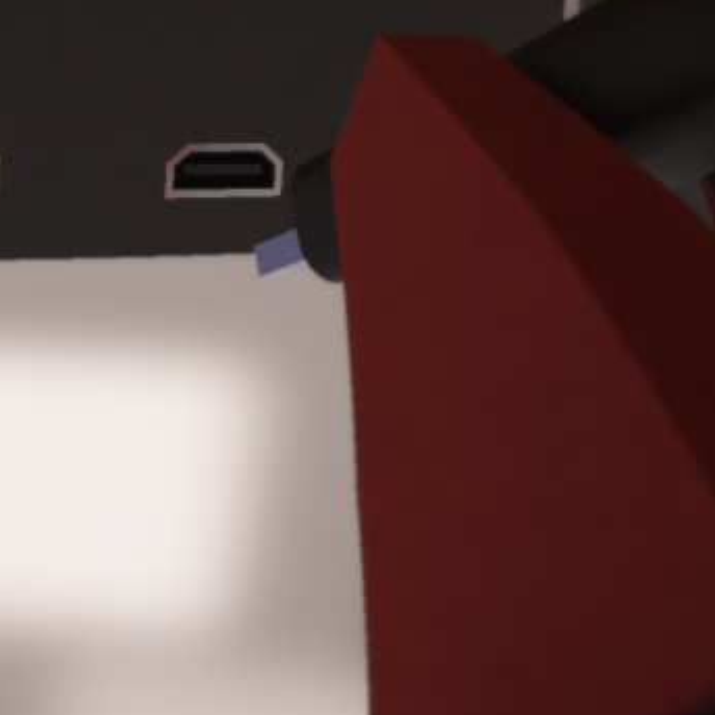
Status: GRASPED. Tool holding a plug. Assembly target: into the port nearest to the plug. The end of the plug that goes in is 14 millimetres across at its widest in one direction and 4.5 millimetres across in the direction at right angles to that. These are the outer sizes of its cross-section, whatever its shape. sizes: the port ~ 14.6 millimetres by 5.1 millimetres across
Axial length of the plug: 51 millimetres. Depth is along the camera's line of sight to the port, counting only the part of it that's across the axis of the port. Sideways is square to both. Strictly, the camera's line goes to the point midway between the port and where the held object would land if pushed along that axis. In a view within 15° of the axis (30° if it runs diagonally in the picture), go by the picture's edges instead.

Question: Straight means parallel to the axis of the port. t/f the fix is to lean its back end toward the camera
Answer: true
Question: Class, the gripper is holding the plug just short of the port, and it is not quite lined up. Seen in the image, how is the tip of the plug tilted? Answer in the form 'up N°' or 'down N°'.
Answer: down 33°
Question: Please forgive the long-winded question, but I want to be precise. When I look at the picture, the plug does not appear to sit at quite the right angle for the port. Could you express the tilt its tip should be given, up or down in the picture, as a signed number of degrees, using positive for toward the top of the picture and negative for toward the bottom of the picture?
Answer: +33°
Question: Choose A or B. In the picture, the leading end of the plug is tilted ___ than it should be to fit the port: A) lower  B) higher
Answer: A
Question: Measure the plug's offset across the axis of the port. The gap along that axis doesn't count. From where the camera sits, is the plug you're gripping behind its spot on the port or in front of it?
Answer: In front
